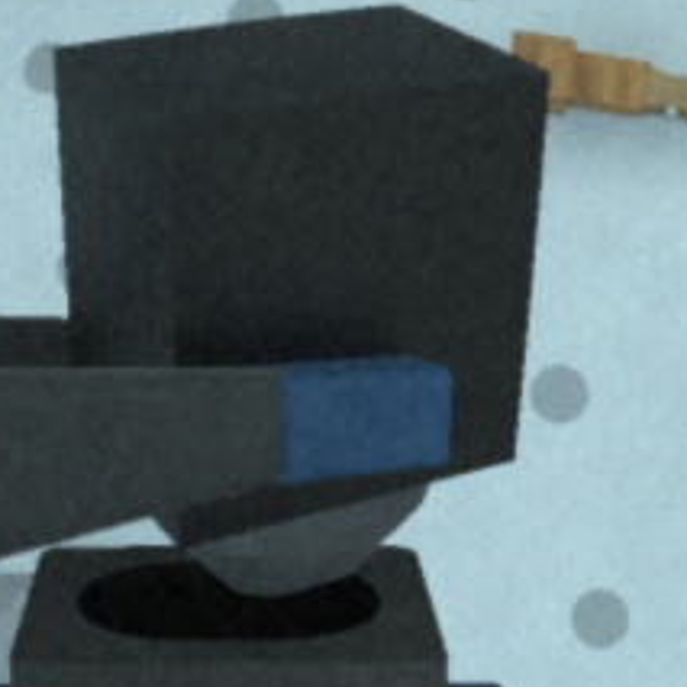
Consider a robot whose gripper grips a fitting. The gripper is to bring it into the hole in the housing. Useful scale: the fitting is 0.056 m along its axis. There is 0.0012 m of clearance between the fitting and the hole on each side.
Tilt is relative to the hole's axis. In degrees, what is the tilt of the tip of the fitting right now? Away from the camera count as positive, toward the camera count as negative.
+13°
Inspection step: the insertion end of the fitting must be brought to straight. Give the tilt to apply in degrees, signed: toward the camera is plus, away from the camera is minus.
13°
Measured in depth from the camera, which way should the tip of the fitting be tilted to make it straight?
Toward the camera
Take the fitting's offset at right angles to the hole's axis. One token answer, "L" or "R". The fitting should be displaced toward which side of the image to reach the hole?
L
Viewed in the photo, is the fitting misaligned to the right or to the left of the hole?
Right
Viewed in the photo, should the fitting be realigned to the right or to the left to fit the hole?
Left
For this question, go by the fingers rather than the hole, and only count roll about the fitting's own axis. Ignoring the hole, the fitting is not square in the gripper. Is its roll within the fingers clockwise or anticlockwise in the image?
Clockwise
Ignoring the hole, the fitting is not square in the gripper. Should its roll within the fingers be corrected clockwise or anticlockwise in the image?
Anticlockwise
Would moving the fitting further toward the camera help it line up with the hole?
Yes
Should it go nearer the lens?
Yes
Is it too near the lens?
No
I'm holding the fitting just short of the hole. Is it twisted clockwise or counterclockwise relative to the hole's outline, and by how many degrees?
Counterclockwise, 26 degrees.
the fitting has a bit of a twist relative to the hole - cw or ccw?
ccw
